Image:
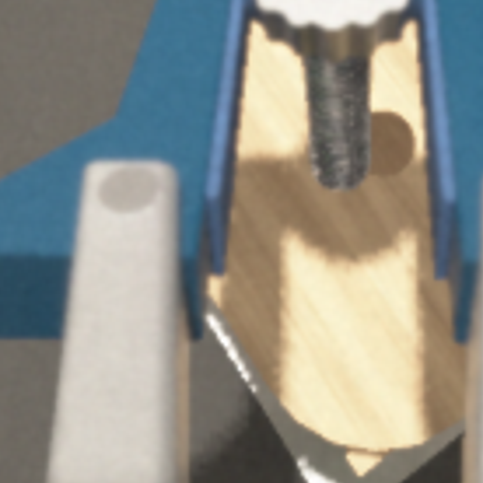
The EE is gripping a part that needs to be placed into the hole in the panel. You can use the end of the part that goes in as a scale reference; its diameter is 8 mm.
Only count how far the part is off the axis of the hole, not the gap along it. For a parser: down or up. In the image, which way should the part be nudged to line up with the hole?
up

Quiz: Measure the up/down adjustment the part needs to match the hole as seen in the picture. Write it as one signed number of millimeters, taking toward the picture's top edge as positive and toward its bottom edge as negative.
+4.9 mm

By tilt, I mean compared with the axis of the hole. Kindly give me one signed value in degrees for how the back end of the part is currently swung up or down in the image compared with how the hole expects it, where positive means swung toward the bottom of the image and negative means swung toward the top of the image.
-12°

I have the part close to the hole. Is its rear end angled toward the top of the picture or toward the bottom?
Top

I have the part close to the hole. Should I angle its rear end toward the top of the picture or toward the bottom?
Bottom

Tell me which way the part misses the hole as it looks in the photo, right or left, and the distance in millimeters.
Left, 5.9 millimeters

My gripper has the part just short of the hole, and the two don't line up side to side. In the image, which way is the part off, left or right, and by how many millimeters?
Left, 5.9 mm

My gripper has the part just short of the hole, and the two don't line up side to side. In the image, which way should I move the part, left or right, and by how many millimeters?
Right, 5.9 mm
